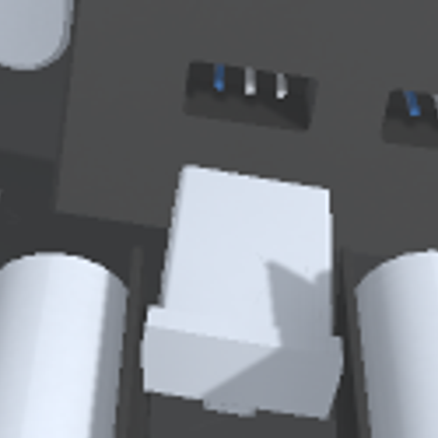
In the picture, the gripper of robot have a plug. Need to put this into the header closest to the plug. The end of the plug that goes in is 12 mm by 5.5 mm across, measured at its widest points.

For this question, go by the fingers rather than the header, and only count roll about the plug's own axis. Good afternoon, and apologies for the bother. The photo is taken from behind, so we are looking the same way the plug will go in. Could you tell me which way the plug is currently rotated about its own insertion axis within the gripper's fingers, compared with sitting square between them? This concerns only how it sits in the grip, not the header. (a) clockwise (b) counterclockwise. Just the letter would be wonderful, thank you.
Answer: a
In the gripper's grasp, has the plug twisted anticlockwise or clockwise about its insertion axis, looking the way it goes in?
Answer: Clockwise
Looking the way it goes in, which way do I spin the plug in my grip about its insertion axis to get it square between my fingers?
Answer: Counterclockwise
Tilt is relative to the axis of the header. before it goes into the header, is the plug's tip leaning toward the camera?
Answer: yes
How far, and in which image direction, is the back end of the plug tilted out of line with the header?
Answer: 2° to the left
